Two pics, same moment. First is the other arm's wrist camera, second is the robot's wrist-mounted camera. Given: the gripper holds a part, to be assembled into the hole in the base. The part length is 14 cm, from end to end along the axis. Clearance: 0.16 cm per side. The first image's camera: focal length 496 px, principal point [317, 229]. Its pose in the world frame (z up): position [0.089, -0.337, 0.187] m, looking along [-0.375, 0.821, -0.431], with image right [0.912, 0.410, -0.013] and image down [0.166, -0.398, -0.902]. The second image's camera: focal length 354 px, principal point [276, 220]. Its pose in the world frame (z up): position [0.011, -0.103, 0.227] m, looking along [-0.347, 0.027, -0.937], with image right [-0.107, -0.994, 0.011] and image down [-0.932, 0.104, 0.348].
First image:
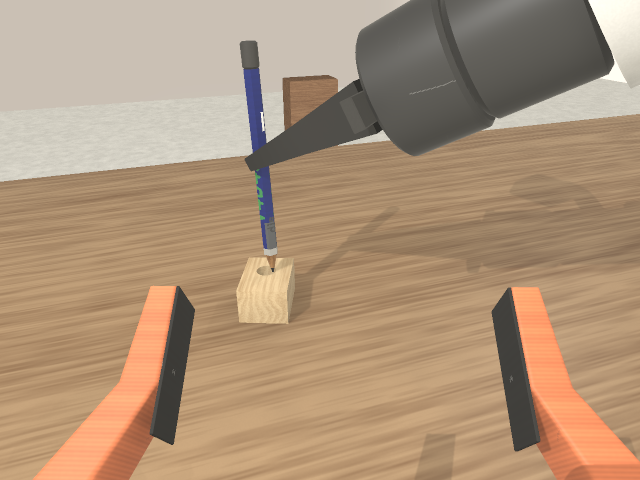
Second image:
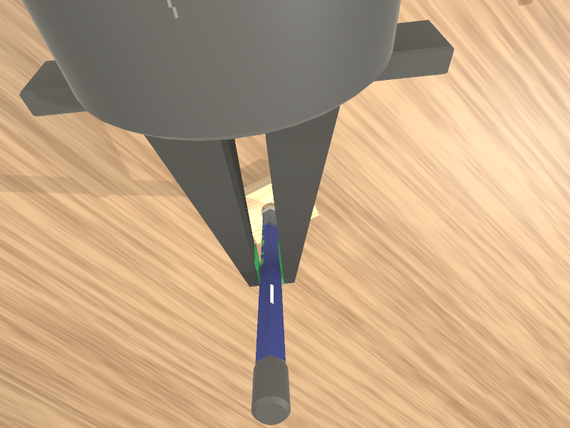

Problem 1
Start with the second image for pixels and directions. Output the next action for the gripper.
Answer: Tilt the part's back end 3° toward the camera, pivoting on its leading end. Move the part 5.0 mm away from the camera. Then slide it straight in.
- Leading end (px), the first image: [273, 271]
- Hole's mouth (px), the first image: [266, 270]
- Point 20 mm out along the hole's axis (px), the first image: [264, 243]
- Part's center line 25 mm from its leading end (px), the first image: [269, 237]
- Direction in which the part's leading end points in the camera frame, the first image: [0.06, 0.91, 0.41]
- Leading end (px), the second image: [270, 204]
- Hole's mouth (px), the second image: [271, 212]
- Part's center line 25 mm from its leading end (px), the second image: [270, 221]
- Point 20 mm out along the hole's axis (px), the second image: [271, 224]
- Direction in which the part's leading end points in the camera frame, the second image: [-0.02, -0.39, 0.92]
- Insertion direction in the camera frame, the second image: [-0.01, -0.35, 0.94]
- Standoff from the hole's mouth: 0.2 mm
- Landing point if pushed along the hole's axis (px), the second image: [270, 204]
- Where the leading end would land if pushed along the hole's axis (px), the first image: [273, 272]
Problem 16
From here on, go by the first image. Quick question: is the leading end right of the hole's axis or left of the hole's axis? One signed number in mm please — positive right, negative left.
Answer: 4.2
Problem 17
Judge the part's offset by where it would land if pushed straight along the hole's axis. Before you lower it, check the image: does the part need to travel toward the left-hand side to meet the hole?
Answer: Yes
